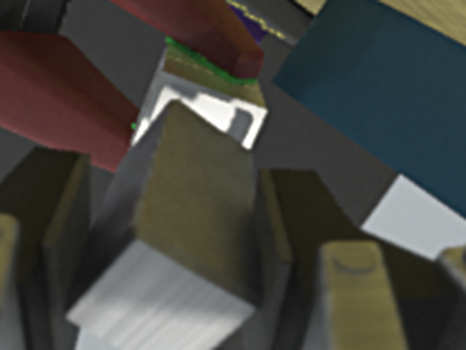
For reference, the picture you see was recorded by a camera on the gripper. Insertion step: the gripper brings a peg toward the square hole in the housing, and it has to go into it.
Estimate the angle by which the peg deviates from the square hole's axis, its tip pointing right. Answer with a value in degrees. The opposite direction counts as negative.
3

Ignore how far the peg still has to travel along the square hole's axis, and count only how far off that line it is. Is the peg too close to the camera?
Yes.

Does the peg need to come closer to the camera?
No.

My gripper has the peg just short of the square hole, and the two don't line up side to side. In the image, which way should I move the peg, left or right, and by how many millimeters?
Right, 1.7 mm

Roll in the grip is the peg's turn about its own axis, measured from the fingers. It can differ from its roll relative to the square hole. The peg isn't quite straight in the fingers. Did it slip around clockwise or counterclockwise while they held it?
It slipped around clockwise, 31 degrees.

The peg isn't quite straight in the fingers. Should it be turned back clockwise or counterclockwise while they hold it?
It should be turned back counterclockwise, 31 degrees.

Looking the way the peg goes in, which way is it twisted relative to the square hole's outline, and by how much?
Clockwise, 15°

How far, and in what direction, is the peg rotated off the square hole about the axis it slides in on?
15 degrees clockwise
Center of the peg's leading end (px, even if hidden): [185, 158]
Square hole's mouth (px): [194, 139]
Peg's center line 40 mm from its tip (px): [158, 307]
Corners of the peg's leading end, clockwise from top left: [175, 101], [246, 151], [194, 209], [125, 163]
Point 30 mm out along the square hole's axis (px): [194, 220]
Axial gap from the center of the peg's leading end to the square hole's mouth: 12.2 mm
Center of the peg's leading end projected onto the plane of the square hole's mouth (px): [186, 131]
